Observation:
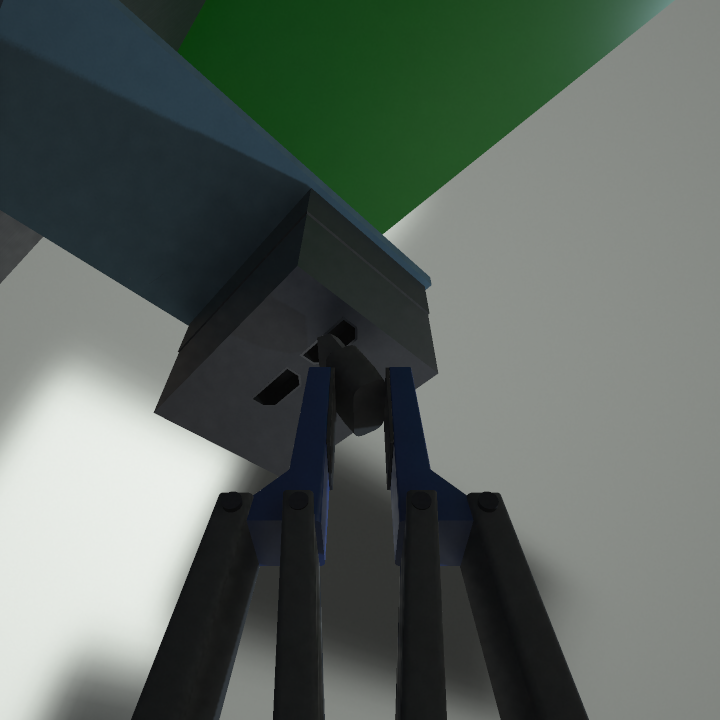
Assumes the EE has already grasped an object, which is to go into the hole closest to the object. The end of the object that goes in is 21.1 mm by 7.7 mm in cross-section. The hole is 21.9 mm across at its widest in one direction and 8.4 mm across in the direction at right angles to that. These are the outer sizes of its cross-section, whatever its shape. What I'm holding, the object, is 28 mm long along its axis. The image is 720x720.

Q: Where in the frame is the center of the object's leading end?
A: (328,357)
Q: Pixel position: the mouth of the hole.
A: (331,344)
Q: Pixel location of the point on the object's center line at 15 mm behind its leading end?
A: (349,384)
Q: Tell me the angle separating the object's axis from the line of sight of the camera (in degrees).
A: 46.5
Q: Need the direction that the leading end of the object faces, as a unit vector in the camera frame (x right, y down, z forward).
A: [-0.50, -0.57, 0.66]
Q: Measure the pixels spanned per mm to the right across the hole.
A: 2.8
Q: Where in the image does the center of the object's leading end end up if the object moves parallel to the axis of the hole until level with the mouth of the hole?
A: (329,345)
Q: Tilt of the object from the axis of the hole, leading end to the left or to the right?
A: Left
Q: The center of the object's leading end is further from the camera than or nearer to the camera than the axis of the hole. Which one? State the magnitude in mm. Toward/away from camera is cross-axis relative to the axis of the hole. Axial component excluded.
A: 0.4 mm further
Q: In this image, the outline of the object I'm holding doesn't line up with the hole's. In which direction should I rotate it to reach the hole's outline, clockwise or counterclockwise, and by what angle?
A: Clockwise, 43.3°.
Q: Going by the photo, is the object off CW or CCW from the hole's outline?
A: It's off 43.3° CCW.
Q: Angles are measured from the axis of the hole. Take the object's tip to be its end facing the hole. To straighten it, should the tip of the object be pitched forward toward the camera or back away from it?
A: The tip should be pitched forward toward the camera.
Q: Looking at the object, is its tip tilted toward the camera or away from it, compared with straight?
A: away
